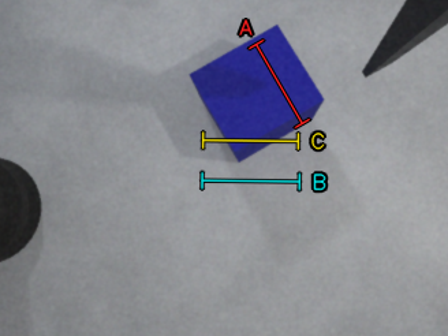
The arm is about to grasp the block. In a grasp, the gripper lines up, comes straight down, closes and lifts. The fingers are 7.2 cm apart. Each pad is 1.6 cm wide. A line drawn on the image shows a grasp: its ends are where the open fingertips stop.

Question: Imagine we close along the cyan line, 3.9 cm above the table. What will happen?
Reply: The fingers miss it, and close on air.
